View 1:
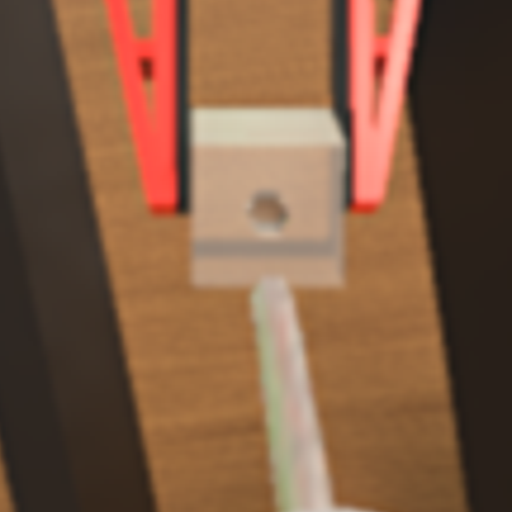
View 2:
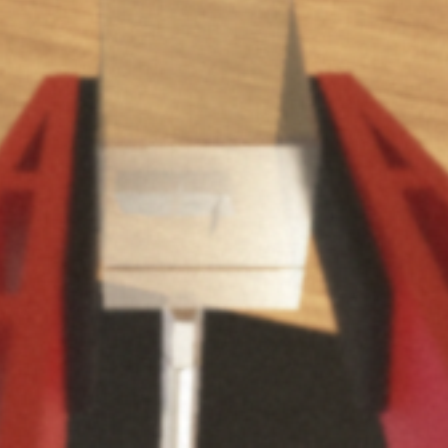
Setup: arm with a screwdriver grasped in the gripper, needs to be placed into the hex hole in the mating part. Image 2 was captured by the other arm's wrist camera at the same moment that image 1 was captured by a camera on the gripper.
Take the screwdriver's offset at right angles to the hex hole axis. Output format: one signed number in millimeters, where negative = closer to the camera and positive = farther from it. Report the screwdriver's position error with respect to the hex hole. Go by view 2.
3.5

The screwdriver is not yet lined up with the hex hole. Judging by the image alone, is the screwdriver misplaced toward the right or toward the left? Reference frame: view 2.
Toward the left

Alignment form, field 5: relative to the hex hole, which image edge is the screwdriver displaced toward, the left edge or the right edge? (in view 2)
Left edge

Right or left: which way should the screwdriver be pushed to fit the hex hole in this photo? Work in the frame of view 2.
It should be pushed to the right.
